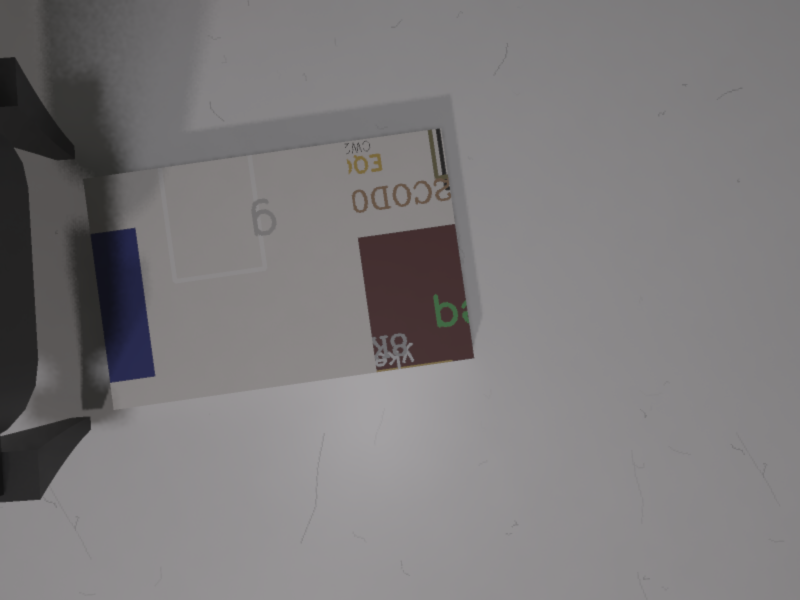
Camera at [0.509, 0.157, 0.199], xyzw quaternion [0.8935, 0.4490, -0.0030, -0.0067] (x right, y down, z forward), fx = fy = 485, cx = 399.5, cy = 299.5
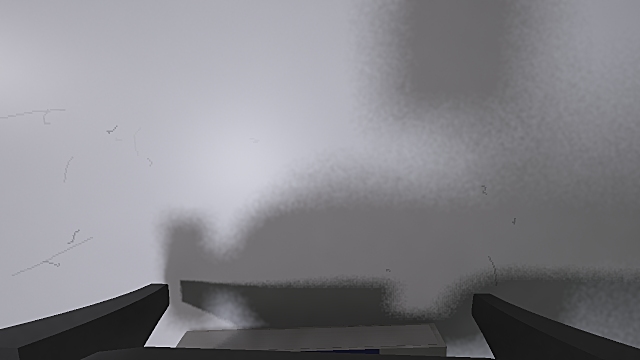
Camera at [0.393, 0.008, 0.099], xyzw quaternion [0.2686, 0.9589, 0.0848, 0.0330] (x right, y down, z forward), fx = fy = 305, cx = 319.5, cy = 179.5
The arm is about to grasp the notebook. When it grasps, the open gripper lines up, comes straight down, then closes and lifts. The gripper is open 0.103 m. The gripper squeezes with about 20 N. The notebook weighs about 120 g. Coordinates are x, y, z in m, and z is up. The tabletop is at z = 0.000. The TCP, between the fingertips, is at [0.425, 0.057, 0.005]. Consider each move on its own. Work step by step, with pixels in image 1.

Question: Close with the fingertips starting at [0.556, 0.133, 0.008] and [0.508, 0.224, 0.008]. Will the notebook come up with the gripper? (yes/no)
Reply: Open fingertips: [421, 441] and [535, 204]
Their height above the table: 0.008 m
Way in: clear.
The fingers overlap it by 0.004 m from their tips.
They meet a corner or a slope.
That's too steep for friction to hold.
Answer: no

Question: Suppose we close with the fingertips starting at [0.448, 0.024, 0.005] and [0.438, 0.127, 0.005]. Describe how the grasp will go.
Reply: Open fingertips: [39, 383] and [232, 211]
Their height above the table: 0.005 m
Way in: a finger hits the notebook at [229, 194].
Answer: A finger hits the notebook on the way in.

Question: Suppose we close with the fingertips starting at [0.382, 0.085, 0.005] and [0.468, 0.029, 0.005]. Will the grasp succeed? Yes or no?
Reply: Open fingertips: [66, 159] and [81, 416]
Their height above the table: 0.005 m
Way in: clear.
Between the pads: nothing. They close 0.007 m to the side of it.
Answer: No

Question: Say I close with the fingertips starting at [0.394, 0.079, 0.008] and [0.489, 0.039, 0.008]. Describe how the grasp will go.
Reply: Open fingertips: [66, 190] and [127, 445]
Their height above the table: 0.008 m
Way in: clear.
The fingers overlap it by 0.004 m from their tips.
They meet a corner or a slope.
That's too steep for friction to hold.
Answer: It slips out as the fingers close.
